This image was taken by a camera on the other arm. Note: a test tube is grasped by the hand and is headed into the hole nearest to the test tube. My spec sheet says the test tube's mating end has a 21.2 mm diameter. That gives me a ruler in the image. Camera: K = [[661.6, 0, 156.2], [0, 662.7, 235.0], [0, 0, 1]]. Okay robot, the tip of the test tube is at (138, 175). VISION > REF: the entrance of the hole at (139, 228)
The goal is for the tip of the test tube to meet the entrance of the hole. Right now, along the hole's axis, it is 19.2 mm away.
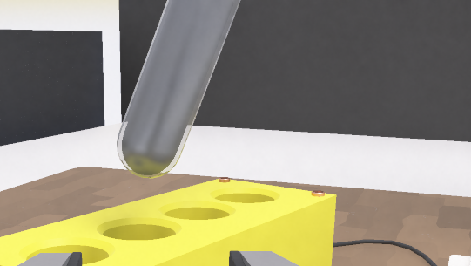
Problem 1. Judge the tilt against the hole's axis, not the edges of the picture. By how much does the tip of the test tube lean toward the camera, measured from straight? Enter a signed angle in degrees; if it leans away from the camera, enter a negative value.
5°

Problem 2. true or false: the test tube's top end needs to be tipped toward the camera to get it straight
true

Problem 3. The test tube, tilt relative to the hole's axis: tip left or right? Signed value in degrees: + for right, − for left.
-21

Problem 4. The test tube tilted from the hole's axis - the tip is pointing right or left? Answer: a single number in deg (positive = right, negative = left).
-21

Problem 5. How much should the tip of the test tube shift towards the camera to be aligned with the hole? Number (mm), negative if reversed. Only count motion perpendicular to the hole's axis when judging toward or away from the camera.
-5.5

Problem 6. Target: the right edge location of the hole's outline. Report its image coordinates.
(175, 227)

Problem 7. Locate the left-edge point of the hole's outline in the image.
(102, 228)

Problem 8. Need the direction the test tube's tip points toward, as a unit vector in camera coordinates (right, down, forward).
[-0.36, 0.92, 0.17]

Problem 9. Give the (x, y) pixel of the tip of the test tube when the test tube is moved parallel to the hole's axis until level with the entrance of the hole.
(138, 232)

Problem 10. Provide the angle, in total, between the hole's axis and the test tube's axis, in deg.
22°
